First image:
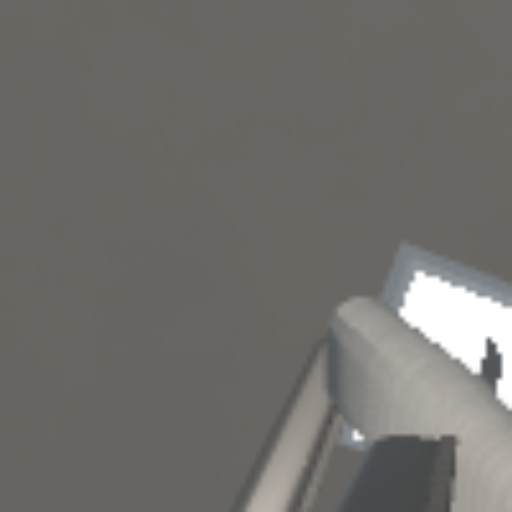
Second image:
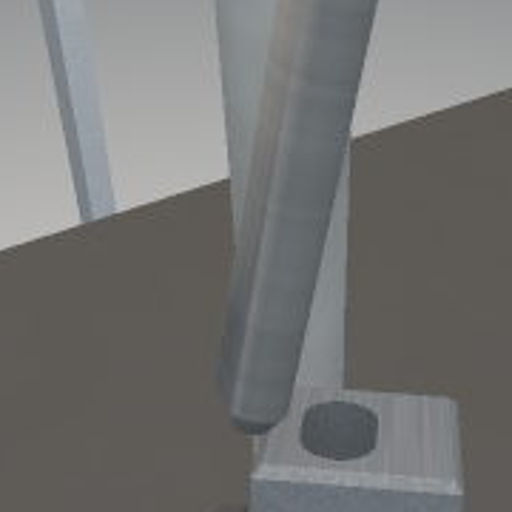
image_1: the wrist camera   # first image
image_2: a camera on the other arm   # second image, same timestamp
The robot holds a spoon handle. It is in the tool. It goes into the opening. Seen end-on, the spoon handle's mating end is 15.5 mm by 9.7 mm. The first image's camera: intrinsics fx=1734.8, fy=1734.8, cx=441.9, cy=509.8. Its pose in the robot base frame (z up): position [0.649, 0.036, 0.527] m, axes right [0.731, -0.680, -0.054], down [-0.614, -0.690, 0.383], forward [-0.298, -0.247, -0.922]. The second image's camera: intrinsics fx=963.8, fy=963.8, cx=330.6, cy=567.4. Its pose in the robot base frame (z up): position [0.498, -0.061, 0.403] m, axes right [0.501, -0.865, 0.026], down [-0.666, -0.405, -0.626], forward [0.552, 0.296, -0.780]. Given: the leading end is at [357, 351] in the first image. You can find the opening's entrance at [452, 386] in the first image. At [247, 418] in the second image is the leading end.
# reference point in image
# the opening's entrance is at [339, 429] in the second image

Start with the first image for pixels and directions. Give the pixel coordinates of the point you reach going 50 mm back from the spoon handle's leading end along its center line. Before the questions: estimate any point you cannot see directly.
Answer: [426, 420]
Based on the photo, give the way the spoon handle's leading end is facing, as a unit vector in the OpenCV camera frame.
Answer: [-0.19, -0.23, 0.95]
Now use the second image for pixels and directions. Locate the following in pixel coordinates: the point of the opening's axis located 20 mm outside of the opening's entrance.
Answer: [347, 299]
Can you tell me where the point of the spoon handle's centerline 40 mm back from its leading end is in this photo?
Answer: [300, 135]
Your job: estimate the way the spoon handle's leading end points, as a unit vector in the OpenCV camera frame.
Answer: [-0.21, 0.77, 0.61]
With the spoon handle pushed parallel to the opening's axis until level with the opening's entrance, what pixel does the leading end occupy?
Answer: [247, 422]
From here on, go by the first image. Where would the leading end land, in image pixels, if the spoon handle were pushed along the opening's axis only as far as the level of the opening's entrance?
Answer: [357, 351]
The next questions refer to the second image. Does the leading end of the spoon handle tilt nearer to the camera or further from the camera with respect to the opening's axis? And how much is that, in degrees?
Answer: 0°
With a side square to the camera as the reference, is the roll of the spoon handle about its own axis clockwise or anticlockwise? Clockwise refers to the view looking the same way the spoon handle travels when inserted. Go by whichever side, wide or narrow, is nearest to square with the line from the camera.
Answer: anticlockwise
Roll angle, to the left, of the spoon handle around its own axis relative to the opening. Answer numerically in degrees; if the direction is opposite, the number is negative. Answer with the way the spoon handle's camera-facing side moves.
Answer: -18
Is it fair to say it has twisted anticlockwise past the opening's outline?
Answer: Yes
